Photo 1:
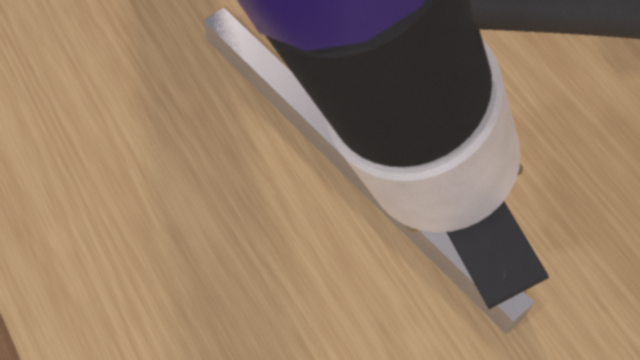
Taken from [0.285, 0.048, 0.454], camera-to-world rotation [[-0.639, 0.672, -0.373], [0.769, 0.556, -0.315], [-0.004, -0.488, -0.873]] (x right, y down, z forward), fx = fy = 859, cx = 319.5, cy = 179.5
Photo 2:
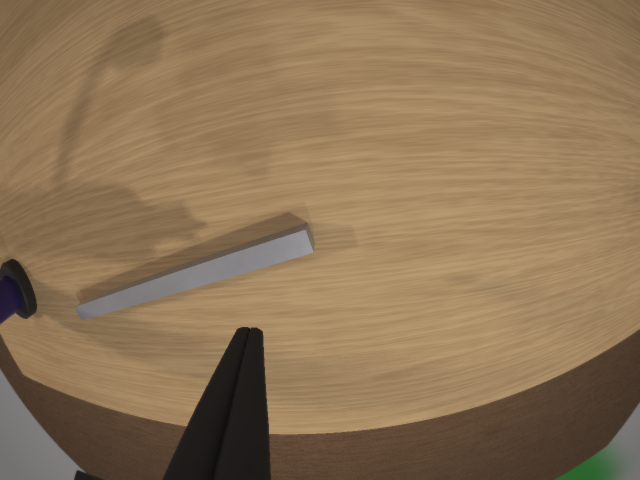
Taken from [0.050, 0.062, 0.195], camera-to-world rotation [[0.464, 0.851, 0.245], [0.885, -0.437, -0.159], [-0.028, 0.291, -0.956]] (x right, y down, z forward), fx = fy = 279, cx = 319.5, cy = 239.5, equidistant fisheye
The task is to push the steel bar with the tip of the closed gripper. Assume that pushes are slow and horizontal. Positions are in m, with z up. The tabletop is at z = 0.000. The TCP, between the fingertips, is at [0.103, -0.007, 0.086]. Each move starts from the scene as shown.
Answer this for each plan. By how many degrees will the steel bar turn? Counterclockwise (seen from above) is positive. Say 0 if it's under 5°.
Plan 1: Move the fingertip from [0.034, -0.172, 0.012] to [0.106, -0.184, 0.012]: 23
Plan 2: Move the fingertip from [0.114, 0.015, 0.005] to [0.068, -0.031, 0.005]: 10
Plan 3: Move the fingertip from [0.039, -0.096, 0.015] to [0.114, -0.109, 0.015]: -19
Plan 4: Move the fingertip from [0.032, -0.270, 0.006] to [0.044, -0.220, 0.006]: 0
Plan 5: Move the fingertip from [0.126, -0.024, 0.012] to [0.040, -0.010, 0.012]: 20
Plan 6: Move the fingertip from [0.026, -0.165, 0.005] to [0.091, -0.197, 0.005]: 19
